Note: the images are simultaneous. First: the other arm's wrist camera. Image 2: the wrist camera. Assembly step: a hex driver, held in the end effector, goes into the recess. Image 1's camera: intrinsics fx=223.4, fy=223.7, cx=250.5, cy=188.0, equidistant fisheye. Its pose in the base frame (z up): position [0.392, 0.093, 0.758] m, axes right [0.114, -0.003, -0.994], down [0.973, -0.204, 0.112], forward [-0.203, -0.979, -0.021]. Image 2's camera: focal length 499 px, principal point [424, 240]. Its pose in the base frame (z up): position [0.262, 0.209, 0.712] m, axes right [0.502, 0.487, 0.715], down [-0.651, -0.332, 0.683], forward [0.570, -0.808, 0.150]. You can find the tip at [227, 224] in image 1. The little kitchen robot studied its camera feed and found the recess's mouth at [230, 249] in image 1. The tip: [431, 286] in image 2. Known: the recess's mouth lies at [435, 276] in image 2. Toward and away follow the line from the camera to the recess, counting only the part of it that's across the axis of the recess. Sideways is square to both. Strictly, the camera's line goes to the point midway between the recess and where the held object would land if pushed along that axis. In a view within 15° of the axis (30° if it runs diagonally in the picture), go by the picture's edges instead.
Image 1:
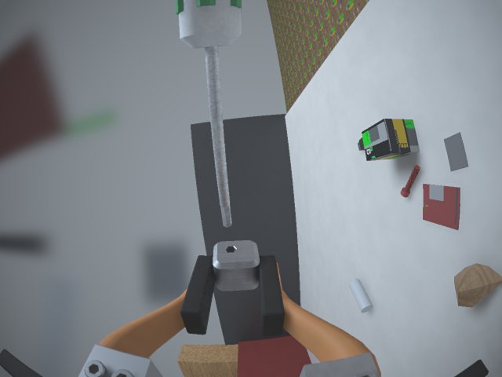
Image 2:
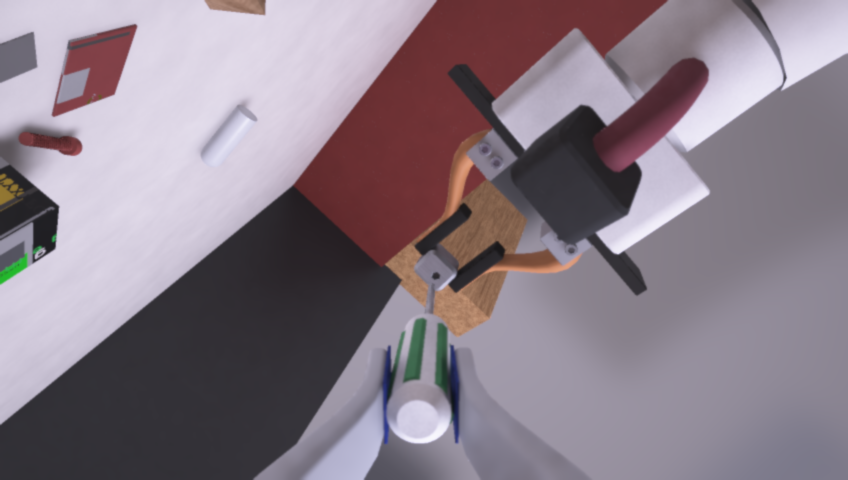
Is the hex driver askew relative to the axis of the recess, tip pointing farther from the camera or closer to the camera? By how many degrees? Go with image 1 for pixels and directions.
7° farther

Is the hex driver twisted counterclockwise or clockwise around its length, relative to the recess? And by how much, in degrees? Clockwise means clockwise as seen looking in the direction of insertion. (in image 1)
Hard to tell from this view: probably between 1° clockwise and 35° counterclockwise. A closer look or another angle would help.

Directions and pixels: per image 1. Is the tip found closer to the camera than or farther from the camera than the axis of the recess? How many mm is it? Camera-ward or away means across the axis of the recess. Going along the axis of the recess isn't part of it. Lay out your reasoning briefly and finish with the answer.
Image 1: tip at [227, 224], recess at [230, 249]
Image 2: tip at [431, 286], recess at [435, 276]
Let g be the gap along the axis, d the offset away from image 1's camera, and s the offset to the right in image 1
s ≈ -0.7 mm
In image 1 it looks 9.6 mm out along the axis: 0.75 g + 0.67 d = 9.6
In image 2 it looks 5.2 mm out along the axis: 0.34 g + 0.89 d - 0.32 s = 5.2
Solving: g = 11.8 mm, d = 1.1 mm
Answer: 1.1 mm farther

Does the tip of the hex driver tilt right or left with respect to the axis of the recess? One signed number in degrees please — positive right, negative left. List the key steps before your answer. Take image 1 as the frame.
Tip at [227, 224]
50 mm back along its center line: [214, 89]
If it were straight, that would be at [221, 87]
The difference has a component of 6.9 px left
At about 3.4 px/mm, that's 6.9 / 3.4 = 2.0 mm
Its rear end leans asin(2.0 / 50) = 2° that way, so its tip points right
Answer: 2
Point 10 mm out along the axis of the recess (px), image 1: [229, 230]
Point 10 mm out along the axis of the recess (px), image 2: [433, 282]
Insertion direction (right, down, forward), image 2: [0.16, -0.24, 0.96]
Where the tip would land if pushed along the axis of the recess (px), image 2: [435, 278]
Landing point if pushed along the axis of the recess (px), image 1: [229, 247]

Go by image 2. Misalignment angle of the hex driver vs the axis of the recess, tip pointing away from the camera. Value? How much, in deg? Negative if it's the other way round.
6

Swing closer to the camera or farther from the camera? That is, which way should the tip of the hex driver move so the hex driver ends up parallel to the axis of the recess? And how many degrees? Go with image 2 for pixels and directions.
6° closer

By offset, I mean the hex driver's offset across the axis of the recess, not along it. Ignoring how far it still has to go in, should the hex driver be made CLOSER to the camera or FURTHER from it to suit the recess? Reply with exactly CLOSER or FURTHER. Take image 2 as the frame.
CLOSER

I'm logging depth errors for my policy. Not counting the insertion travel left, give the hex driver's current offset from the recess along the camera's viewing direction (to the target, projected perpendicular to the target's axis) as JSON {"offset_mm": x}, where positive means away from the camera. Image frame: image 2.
{"offset_mm": 1.3}
